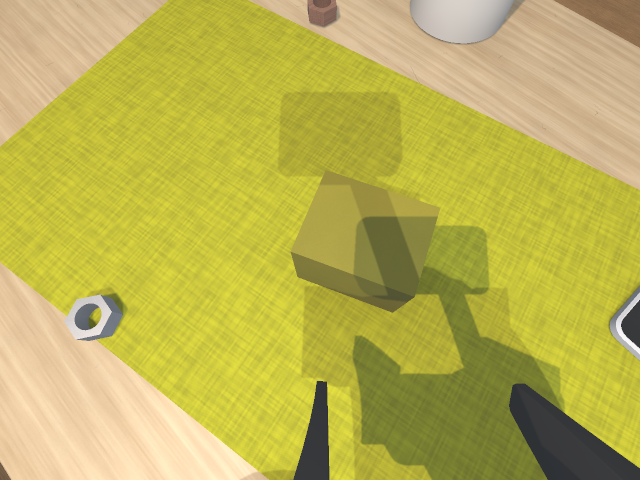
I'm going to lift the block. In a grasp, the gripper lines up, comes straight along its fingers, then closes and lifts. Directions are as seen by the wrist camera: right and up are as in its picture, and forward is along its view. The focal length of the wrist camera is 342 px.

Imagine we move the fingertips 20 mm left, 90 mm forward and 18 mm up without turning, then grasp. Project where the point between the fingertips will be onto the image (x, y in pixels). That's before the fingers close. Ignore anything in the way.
[350, 306]

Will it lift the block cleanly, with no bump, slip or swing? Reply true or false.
false
